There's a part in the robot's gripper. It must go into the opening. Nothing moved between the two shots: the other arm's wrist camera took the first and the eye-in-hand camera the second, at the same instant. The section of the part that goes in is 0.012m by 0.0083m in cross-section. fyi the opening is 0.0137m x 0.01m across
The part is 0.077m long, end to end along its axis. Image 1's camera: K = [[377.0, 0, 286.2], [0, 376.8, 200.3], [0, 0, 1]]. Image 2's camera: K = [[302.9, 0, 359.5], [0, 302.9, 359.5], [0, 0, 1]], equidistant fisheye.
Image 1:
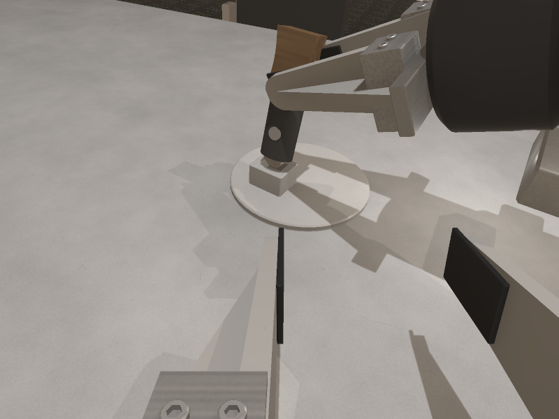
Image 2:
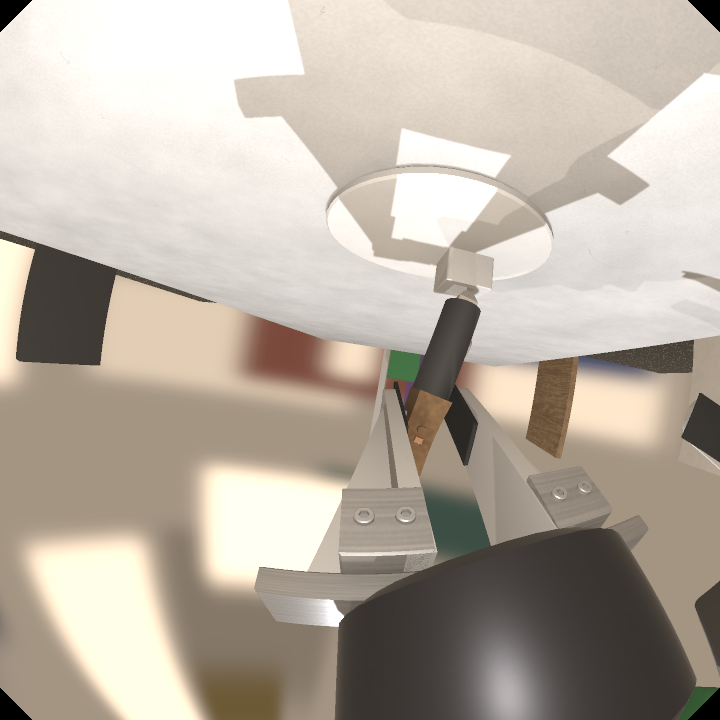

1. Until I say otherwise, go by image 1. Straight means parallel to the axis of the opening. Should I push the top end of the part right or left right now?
Left
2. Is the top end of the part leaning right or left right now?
Right
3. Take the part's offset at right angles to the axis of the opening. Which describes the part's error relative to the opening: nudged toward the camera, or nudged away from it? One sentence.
It's nudged toward the camera.
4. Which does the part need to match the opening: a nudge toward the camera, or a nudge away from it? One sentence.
It needs a nudge away from the camera.
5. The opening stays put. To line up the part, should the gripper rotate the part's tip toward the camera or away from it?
Rotate the tip 11° away from the camera.
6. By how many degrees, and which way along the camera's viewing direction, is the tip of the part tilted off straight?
11° toward the camera
